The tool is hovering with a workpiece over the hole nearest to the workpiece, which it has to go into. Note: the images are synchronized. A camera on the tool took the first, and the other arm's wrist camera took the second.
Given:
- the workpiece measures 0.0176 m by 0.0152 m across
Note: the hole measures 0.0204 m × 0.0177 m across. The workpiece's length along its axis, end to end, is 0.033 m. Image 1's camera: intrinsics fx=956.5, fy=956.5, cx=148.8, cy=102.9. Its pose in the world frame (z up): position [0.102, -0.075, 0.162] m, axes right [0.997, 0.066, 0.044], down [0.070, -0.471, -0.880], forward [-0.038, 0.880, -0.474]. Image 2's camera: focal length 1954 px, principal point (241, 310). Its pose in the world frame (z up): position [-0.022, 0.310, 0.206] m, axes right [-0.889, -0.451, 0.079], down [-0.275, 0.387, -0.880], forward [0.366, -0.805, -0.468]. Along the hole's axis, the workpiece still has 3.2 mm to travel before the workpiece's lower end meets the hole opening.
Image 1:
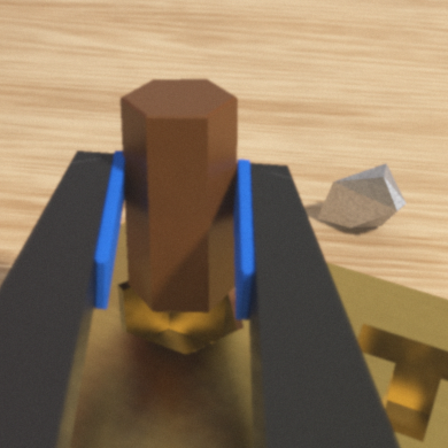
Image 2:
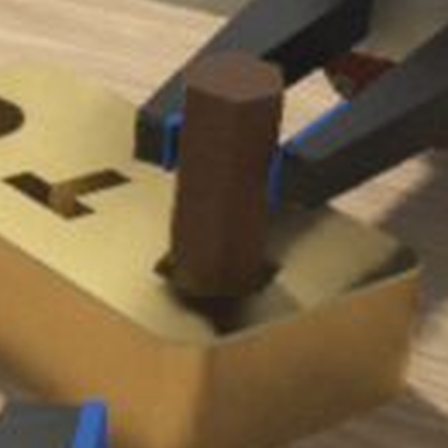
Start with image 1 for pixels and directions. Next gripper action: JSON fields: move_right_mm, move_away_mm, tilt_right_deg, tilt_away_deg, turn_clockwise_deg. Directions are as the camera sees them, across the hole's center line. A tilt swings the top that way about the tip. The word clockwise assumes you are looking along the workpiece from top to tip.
{"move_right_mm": -0.3, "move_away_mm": -1.0, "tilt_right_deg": 5, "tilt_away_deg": -6, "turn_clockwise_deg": 22}
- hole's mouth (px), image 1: (179, 305)
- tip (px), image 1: (182, 286)
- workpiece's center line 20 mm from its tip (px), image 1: (180, 175)
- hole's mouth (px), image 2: (217, 268)
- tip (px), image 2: (214, 253)
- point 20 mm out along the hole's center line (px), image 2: (226, 158)
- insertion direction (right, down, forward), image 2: [-0.08, 0.88, 0.47]
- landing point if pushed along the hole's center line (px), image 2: (213, 270)
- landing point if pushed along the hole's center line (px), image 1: (181, 302)
